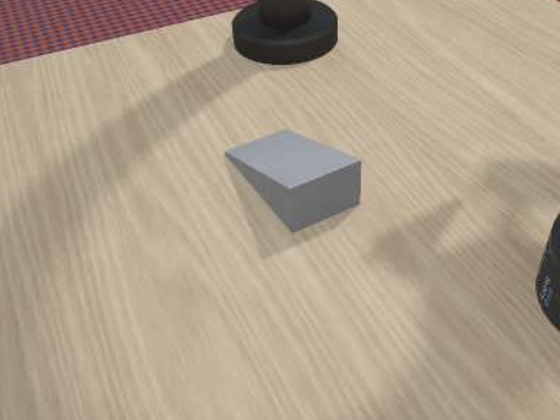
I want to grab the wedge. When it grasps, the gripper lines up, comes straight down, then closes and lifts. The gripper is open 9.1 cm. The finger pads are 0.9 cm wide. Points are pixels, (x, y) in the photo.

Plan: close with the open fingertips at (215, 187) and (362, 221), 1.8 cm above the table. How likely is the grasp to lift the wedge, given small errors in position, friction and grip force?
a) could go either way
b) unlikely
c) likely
b
